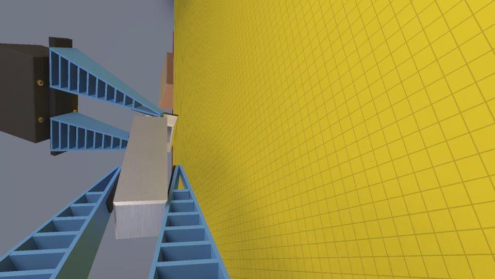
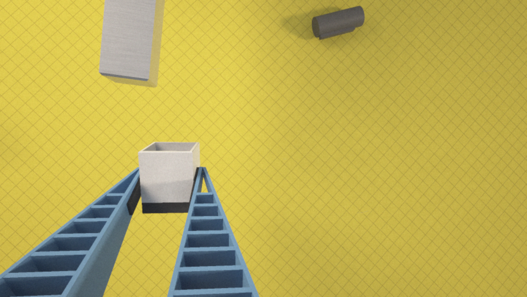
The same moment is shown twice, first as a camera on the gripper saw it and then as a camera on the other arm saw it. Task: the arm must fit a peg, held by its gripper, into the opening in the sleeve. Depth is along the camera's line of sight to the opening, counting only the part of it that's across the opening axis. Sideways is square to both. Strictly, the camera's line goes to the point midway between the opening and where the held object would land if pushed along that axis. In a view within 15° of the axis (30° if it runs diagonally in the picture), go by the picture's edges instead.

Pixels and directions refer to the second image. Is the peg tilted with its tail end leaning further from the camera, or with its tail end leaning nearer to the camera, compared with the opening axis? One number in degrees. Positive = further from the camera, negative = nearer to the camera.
7.6

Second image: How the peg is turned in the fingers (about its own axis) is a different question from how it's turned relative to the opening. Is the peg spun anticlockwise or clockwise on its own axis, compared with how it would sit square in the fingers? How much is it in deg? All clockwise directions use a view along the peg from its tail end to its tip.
6.6 degrees clockwise

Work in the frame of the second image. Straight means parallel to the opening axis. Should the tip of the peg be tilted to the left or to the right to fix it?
The tip should be tilted to the right.

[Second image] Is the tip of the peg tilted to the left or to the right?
The tip is tilted to the left.

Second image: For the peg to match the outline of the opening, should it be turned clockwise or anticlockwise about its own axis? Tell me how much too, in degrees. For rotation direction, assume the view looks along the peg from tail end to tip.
5.3 degrees clockwise

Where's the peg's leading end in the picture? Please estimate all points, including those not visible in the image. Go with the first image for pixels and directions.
(151, 129)

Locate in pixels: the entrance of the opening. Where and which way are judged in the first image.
(156, 136)

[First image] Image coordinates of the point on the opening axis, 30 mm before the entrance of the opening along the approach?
(148, 151)

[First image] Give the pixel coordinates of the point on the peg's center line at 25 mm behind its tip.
(149, 147)

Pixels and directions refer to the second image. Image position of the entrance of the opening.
(171, 146)

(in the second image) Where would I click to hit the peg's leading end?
(130, 82)

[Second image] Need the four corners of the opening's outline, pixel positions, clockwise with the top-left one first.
(142, 151), (155, 142), (196, 142), (189, 151)

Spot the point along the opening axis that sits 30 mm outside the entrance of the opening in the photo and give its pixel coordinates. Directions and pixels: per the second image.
(168, 87)

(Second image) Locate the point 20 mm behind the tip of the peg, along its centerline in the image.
(133, 41)

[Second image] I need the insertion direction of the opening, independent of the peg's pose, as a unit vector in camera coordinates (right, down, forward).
[-0.02, 0.98, 0.21]

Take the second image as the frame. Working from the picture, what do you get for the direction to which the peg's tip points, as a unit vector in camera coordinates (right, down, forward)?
[-0.10, 0.99, 0.03]

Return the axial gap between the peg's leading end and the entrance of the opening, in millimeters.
32

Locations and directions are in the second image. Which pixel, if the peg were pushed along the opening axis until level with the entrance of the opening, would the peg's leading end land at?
(135, 146)

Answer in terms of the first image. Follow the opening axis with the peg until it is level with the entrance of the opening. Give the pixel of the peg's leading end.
(159, 116)

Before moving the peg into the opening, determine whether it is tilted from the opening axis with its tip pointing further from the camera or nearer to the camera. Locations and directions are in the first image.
Nearer

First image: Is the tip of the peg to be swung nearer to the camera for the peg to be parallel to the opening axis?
No
